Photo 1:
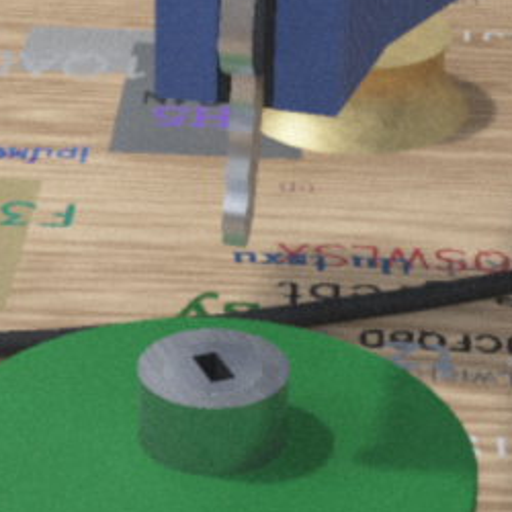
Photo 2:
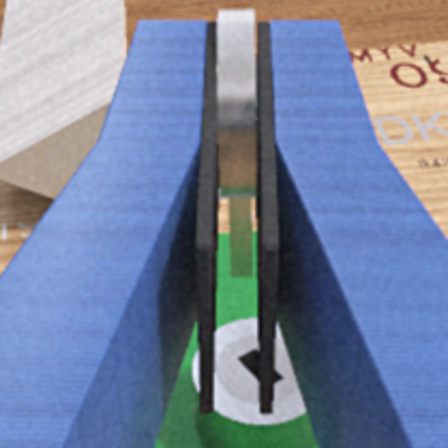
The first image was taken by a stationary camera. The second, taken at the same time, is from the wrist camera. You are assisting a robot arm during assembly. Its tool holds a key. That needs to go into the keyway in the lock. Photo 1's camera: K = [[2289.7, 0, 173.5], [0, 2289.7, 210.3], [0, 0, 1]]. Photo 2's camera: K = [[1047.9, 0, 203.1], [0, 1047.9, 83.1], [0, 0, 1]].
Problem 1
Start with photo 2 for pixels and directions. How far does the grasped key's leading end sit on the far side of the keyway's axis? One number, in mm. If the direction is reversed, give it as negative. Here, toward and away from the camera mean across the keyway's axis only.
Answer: 0.4
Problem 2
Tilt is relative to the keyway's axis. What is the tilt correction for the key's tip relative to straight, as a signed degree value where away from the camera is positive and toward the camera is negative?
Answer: -10°
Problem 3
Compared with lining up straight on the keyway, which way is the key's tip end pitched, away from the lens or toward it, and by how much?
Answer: Away from the lens, 10°
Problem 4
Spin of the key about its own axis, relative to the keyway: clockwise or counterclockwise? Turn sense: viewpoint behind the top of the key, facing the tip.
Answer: Clockwise
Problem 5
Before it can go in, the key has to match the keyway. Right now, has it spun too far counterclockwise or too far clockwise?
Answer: clockwise
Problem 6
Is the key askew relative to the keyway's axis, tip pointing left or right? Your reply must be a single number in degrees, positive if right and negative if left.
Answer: 1
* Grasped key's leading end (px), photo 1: (235, 243)
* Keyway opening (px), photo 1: (213, 367)
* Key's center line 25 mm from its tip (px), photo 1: (251, 36)
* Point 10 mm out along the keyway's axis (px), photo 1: (214, 295)
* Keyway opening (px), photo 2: (260, 368)
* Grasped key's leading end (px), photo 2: (242, 271)
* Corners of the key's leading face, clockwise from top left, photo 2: (231, 266), (253, 265), (253, 277), (231, 277)
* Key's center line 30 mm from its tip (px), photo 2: (237, 105)
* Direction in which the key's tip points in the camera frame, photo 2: [0.04, 0.72, 0.69]
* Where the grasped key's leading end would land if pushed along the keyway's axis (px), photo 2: (241, 365)
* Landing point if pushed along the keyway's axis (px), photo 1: (232, 372)
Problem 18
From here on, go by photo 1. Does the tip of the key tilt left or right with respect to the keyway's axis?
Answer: Left
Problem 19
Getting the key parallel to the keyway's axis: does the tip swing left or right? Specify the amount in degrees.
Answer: Right, 4 deg
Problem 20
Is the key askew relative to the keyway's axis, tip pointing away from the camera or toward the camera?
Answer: Toward
